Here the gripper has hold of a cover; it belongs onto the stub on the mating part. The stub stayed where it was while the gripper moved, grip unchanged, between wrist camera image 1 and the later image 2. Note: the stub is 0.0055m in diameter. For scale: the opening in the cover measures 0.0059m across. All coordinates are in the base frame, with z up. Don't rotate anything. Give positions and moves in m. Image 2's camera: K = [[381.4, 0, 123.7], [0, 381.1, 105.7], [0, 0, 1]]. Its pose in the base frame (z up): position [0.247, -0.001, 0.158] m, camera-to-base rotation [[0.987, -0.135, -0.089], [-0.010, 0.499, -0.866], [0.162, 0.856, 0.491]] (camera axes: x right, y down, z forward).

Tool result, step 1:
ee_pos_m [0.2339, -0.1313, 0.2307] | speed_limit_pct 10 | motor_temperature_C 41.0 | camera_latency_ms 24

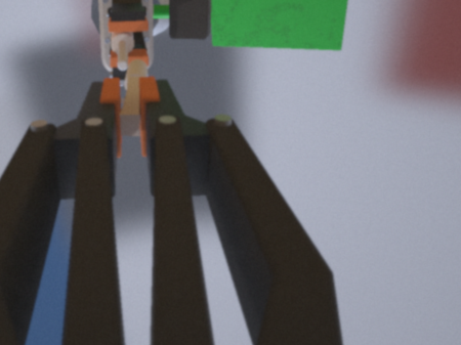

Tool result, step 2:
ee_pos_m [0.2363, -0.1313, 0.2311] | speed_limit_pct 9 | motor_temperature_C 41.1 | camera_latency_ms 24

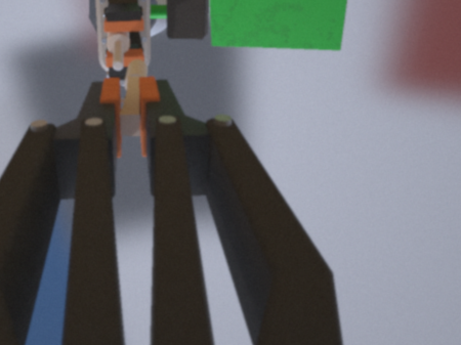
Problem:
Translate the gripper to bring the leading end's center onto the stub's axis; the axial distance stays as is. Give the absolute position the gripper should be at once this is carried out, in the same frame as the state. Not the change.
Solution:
[0.2268, -0.1312, 0.2281]
